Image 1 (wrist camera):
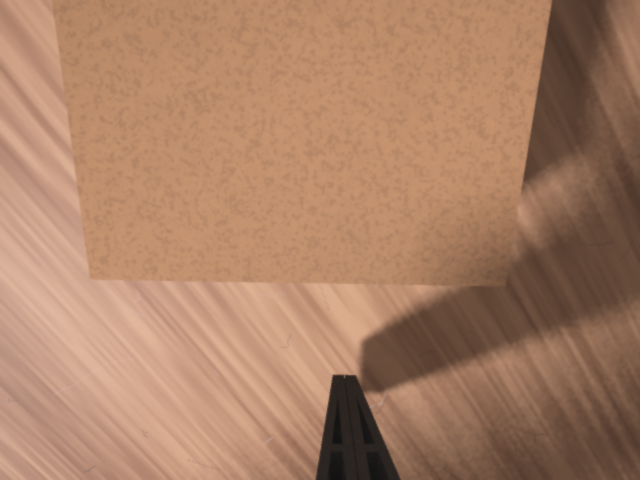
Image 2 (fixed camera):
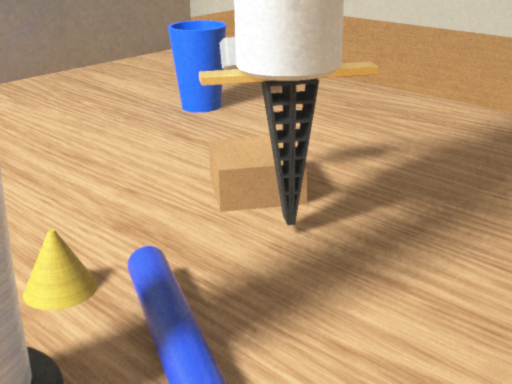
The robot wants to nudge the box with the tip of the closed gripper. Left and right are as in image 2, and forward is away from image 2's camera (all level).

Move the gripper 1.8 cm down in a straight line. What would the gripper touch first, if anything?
The table
